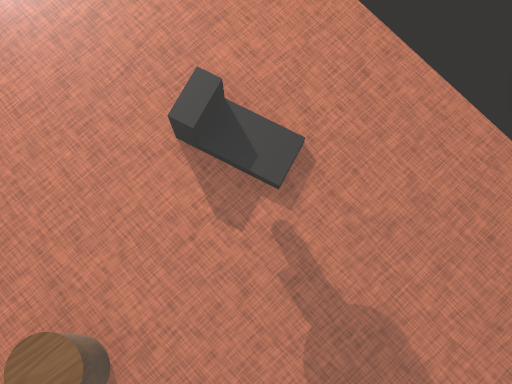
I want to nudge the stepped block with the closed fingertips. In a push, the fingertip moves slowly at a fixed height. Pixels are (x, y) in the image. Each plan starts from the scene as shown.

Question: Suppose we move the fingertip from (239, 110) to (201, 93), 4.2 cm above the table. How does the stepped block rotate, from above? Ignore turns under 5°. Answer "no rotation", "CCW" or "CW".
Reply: CCW

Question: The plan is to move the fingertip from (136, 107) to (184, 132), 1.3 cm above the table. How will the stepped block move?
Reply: It slides, and turns counterclockwise by about 25° (seen from above).

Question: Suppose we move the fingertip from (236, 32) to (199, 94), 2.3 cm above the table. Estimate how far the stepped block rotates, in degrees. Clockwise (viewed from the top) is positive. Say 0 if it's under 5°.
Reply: -17

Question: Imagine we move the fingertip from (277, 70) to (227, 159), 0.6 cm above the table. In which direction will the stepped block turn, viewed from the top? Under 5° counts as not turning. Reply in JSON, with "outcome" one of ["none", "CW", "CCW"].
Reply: {"outcome": "CW"}

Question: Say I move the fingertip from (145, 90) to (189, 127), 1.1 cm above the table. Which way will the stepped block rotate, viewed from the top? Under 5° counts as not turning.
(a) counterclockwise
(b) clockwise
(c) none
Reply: a

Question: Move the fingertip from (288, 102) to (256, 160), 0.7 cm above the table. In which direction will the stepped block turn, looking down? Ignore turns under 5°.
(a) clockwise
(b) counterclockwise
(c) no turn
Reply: a

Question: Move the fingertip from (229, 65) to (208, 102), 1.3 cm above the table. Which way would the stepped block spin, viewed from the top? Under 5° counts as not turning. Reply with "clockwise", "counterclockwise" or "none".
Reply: counterclockwise

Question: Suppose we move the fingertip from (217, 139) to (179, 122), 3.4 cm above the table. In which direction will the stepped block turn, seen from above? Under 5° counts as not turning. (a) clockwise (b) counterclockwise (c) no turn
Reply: a

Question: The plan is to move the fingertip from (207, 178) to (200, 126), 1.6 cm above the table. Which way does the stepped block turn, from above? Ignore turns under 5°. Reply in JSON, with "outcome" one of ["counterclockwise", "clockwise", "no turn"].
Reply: {"outcome": "clockwise"}

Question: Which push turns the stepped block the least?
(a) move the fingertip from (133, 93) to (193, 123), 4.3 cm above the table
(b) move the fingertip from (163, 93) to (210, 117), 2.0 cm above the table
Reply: (b)
